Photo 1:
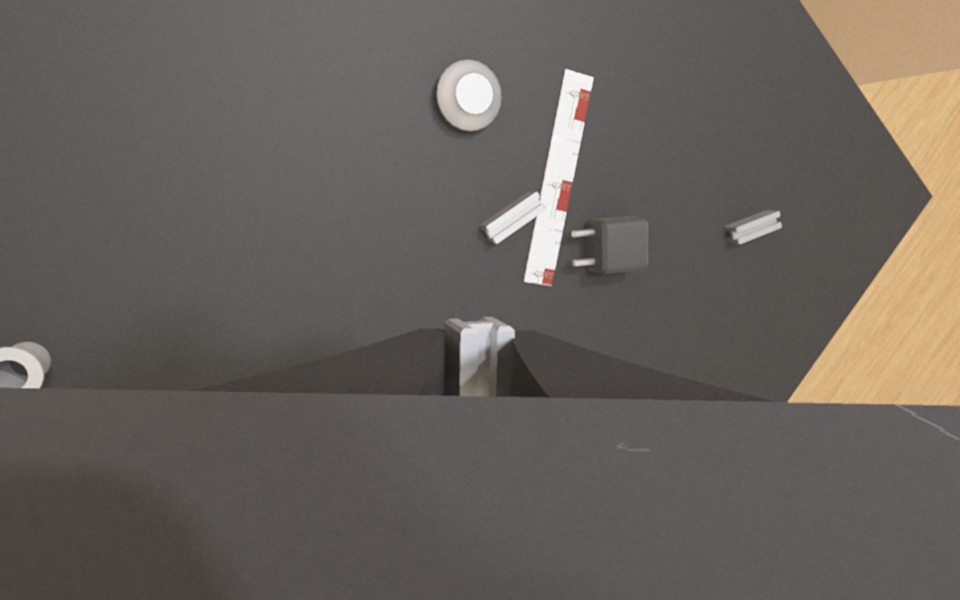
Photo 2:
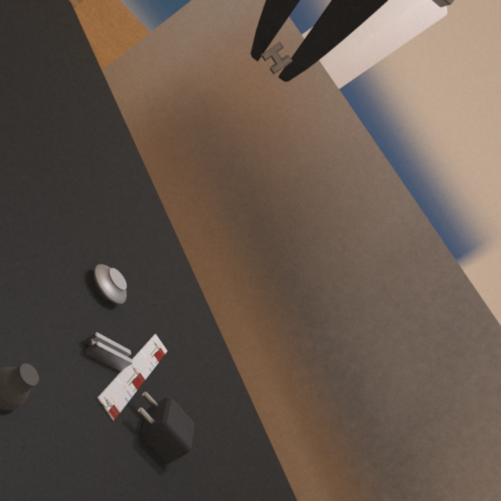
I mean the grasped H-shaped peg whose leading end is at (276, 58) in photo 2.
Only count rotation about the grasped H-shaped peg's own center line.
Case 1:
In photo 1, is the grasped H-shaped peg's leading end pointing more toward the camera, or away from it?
Away

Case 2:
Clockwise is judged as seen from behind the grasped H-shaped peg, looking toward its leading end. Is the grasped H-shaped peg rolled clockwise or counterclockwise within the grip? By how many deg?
Counterclockwise, 20 degrees
